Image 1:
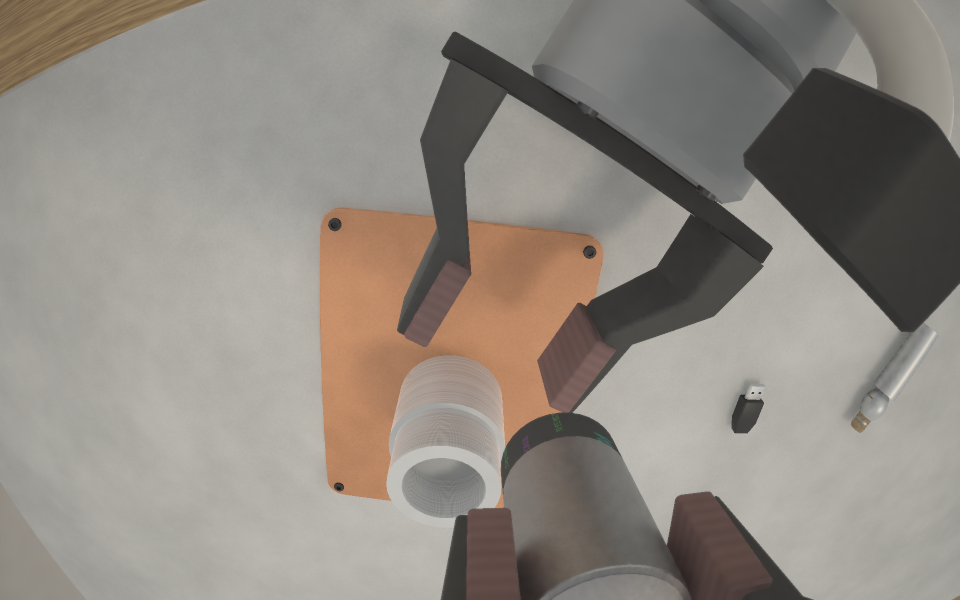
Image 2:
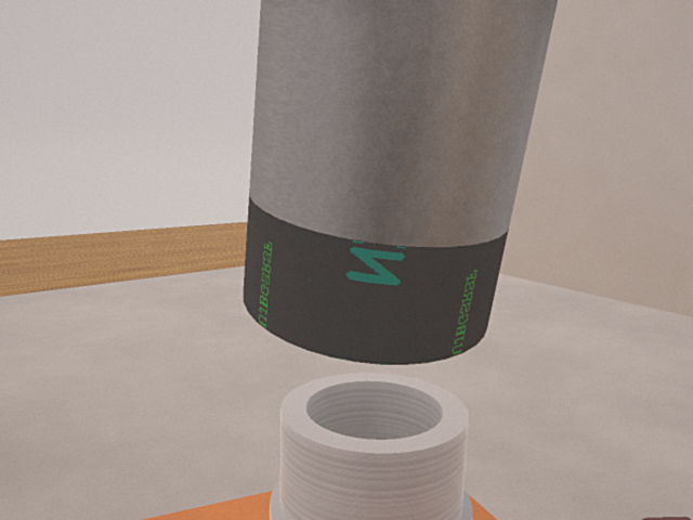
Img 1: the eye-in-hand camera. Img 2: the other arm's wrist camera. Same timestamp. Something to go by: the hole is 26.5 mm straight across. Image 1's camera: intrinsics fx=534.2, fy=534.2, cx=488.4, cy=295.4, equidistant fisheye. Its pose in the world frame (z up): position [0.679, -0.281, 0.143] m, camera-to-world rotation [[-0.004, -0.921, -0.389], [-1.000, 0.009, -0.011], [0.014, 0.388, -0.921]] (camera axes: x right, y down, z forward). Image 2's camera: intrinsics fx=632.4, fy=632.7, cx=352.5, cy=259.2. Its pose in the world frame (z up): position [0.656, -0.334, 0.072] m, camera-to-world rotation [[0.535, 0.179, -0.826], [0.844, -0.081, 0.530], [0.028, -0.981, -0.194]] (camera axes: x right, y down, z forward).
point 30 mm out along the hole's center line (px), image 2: (379, 254)
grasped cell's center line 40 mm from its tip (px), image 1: (594, 587)
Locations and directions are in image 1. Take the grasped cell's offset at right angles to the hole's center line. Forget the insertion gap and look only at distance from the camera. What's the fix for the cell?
Move it away from the camera.
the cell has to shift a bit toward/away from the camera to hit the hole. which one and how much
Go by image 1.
away, 38.8 mm
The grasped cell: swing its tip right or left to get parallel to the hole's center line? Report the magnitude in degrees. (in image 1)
right, 1°
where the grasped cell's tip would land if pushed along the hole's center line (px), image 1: (544, 383)
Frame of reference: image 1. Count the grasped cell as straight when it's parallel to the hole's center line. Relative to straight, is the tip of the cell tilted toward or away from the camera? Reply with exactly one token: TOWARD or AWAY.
AWAY
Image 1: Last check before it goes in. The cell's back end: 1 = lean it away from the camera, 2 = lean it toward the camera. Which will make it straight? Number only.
1
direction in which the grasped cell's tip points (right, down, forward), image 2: [-0.12, 0.93, 0.35]
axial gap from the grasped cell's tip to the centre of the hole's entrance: 33.8 mm
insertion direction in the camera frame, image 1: [-0.01, -0.39, 0.92]
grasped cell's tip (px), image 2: (365, 304)
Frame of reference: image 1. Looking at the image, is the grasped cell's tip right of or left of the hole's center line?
right
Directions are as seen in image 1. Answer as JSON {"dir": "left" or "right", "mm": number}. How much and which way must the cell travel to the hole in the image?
{"dir": "left", "mm": 30.1}
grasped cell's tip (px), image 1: (559, 464)
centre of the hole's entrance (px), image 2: (374, 407)
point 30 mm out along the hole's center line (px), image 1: (437, 563)
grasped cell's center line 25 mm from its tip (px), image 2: (398, 62)
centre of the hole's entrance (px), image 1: (443, 489)
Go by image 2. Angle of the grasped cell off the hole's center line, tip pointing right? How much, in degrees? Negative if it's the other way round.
-6
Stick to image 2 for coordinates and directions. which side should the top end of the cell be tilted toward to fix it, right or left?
left
